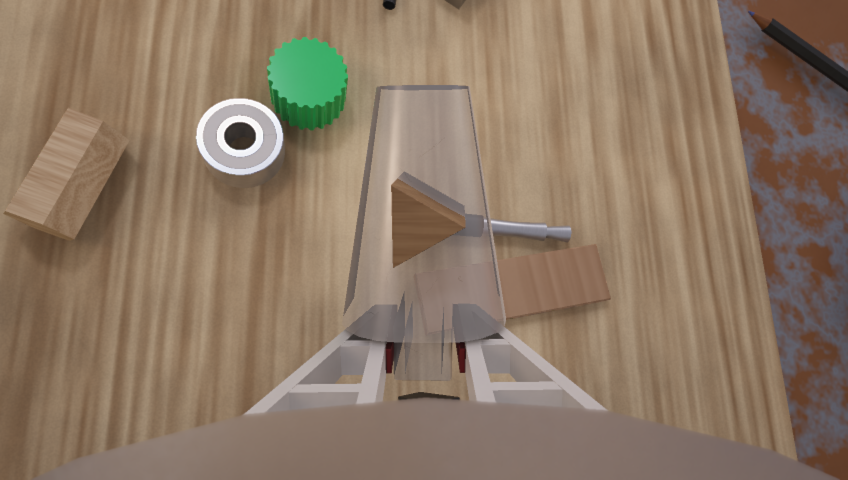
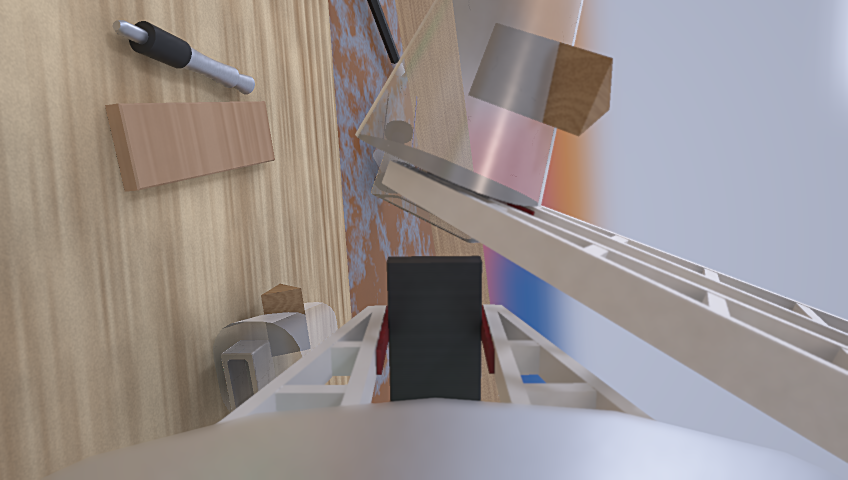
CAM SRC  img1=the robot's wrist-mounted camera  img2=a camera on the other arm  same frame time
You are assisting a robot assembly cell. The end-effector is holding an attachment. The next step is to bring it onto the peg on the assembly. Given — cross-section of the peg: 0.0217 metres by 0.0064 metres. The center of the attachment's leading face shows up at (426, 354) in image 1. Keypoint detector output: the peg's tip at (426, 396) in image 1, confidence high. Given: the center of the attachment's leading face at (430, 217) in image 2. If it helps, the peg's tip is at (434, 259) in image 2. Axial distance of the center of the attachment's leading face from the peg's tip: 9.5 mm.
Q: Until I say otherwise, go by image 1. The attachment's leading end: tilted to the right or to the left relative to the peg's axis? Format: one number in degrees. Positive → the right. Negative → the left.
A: -7
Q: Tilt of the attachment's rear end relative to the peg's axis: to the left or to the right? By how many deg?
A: right, 7 degrees
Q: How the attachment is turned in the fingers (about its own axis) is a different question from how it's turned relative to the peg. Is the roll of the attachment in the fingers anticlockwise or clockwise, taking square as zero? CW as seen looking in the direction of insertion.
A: clockwise
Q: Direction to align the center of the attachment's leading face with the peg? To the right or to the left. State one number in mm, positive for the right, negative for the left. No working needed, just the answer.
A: -1.2
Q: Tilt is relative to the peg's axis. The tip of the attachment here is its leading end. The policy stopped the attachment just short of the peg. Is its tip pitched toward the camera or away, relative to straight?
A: Its tip is pitched away from the camera.
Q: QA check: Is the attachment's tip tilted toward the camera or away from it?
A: The tip is tilted 20° away from the camera.
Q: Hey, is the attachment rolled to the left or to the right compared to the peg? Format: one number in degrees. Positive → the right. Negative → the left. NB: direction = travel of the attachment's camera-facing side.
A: -30
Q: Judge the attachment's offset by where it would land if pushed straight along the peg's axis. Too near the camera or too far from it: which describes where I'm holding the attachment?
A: Too far from it.
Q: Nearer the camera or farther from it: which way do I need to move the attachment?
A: Nearer the camera.
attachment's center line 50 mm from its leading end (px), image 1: (424, 143)
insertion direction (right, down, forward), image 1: [0.14, 0.98, -0.13]
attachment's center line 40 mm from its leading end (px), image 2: (496, 46)
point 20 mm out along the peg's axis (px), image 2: (433, 172)
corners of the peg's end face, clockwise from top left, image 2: (388, 256), (480, 255), (482, 262), (386, 263)
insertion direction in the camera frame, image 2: [0.01, 0.98, 0.21]
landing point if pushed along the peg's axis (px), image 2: (430, 257)
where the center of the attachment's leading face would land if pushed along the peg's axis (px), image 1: (431, 395)
